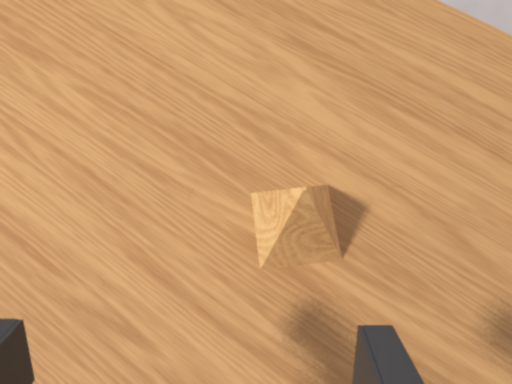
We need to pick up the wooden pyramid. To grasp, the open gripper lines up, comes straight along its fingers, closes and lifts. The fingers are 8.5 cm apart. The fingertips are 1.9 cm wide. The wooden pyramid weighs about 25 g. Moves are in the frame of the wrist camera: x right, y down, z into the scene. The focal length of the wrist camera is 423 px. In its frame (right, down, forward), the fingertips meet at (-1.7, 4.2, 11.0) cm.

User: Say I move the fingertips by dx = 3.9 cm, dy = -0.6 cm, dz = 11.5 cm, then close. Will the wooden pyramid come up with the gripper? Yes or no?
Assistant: No
